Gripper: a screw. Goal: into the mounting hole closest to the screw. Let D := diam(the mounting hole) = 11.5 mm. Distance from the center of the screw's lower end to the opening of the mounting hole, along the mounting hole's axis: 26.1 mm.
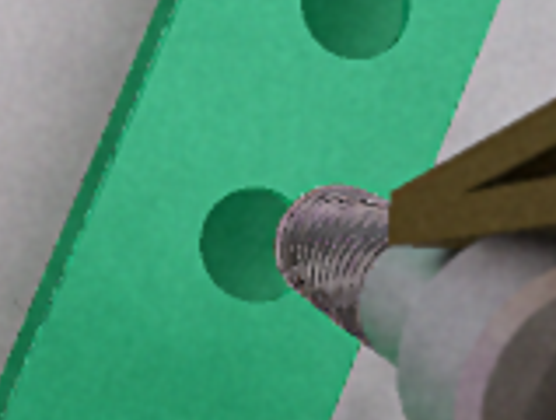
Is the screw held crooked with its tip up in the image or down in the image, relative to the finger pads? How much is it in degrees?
up, 16°
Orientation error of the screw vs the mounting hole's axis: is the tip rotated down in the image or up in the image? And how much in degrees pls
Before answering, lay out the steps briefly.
Tip at [331, 242]
30 mm back along its center line: [489, 338]
If it were straight, that would be at [481, 196]
The difference has a component of 137.9 px down in the image
At about 16.44 px/mm, that's 137.9 / 16.44 = 8.4 mm
Its back end leans asin(8.4 / 30) = 16° that way, so its tip points up in the image
Answer: up, 16°
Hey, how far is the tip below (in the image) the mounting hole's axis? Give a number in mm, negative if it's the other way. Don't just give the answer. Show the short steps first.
Tip at [331, 242], mounting hole at [256, 244]
Gap along the axis ≈ 26.1 mm
Pushed straight in, it lands at [251, 267]
Its miss has a component of 19.6 px down in the image
Scale that way ≈ 10.13 px/mm
Offset = 19.6 / 10.13 = 1.9 mm
Answer: +1.9
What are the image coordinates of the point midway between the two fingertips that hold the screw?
[425, 377]
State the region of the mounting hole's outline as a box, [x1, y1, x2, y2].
[199, 187, 312, 302]
